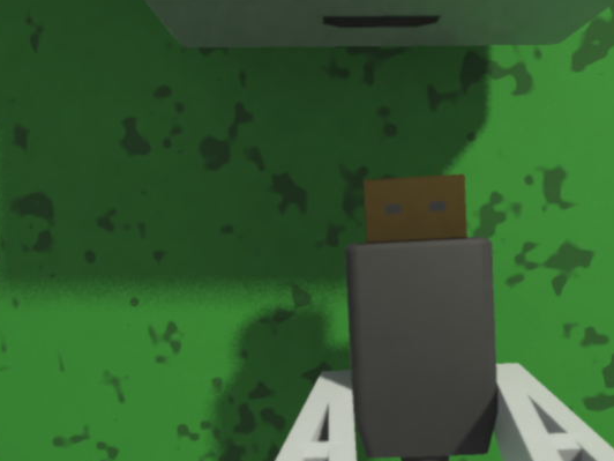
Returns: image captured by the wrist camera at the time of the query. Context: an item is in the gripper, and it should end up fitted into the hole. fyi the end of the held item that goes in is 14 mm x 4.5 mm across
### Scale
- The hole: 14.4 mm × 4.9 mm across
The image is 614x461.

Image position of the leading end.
(412,177)
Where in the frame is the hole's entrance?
(380,21)
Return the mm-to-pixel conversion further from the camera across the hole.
1.8
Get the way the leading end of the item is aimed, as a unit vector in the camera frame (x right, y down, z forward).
[-0.06, -1.00, -0.08]
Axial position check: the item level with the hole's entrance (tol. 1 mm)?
no
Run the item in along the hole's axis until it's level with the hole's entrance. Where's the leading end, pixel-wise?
(414,27)
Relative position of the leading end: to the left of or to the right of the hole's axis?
right
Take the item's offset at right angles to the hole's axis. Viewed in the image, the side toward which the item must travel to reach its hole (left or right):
Left
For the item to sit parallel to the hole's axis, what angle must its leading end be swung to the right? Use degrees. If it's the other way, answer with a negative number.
3.4
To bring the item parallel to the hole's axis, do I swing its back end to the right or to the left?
left
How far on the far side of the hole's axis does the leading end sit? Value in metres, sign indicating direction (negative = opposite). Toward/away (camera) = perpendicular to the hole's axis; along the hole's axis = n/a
0.0037
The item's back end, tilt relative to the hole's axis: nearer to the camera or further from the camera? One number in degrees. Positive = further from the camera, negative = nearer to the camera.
0.6
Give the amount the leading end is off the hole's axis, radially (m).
0.0061
